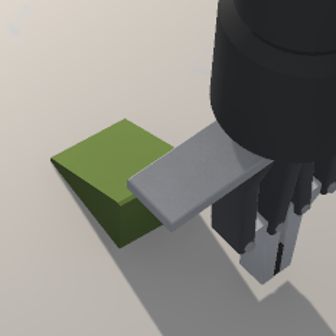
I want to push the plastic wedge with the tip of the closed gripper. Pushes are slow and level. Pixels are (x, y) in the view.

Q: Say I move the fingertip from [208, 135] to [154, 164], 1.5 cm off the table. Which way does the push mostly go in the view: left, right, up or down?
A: left

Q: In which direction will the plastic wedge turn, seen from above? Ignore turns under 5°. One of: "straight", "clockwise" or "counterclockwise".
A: straight
